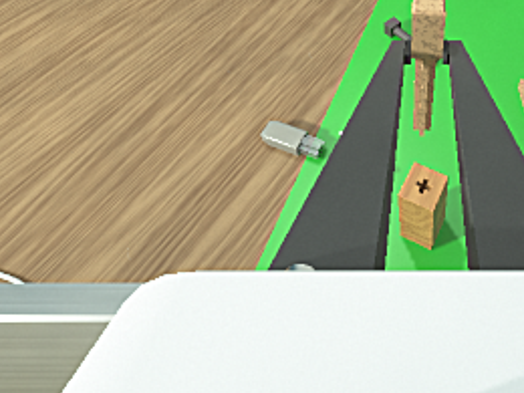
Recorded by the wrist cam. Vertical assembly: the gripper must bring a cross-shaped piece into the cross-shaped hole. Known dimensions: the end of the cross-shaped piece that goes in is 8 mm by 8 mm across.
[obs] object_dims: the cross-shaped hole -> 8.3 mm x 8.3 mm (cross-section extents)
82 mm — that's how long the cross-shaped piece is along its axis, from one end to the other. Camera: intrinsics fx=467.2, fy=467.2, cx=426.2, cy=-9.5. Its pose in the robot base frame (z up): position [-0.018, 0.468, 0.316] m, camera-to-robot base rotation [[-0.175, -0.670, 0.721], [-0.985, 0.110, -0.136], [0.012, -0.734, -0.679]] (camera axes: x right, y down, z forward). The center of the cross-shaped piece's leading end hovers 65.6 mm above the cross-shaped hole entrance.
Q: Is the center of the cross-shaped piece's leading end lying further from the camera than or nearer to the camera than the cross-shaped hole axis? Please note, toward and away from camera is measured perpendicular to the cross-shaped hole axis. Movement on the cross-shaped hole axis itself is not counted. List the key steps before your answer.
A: Tip at (421, 128), cross-shaped hole at (423, 185)
Gap along the axis ≈ 65.6 mm
Pushed straight in, it lands at (421, 191)
Its miss has a component of 5.7 px nearer to the camera
Scale that way ≈ 1.77 px/mm
Offset = 5.7 / 1.77 = 3.2 mm
So: nearer

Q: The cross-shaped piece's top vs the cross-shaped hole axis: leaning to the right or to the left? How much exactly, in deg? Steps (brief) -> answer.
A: Tip at (421, 128)
50 mm back along its center line: (425, 60)
If it were straight, that would be at (422, 59)
The difference has a component of 3.3 px to the right
At about 2.58 px/mm, that's 3.3 / 2.58 = 1.3 mm
Its top leans asin(1.3 / 50) = 1° that way, so its tip points to the left
So: 1° right

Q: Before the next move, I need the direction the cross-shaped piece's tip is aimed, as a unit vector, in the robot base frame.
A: [0.02, 0.02, -1.00]

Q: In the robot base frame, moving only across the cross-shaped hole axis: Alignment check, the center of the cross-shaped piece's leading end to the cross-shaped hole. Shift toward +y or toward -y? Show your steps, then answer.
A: Move to the right ≈ 1.4 mm, along [-0.18, -0.98, 0.00]
Move further from the camera ≈ 3.2 mm, along [0.98, -0.18, 0.00]
y: 1.4 × -0.98 + 3.2 × -0.18 = -1.9 mm
So: -y

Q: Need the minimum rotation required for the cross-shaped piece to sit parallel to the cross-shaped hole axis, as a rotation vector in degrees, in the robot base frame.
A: [-1, 1, 0]

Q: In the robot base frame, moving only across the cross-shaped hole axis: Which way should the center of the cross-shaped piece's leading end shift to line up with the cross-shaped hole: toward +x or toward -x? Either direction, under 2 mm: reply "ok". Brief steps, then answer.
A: Move to the right ≈ 1.4 mm, along [-0.18, -0.98, 0.00]
Move further from the camera ≈ 3.2 mm, along [0.98, -0.18, 0.00]
x: 1.4 × -0.18 + 3.2 × 0.98 = 2.9 mm
So: +x

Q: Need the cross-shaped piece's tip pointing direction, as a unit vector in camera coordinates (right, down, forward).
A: [-0.04, 0.73, 0.69]

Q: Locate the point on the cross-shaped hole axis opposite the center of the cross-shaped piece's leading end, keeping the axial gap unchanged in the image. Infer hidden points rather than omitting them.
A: (424, 122)
